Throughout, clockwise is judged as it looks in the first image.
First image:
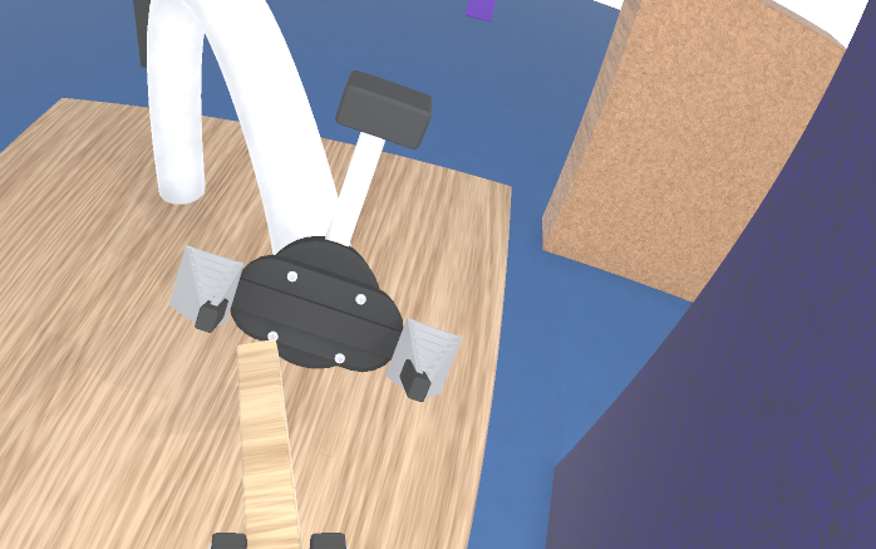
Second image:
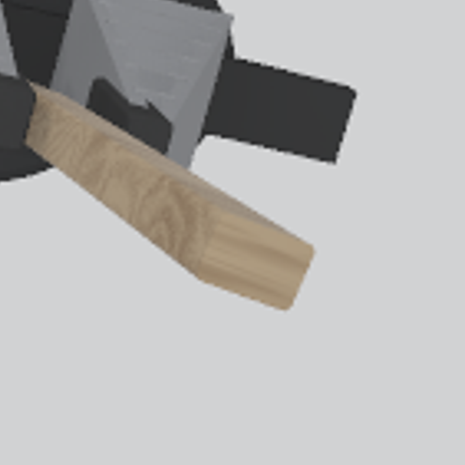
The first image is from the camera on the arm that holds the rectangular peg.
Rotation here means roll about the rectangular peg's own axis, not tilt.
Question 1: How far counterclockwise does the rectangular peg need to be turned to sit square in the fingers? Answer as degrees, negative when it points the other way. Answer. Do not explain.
-9
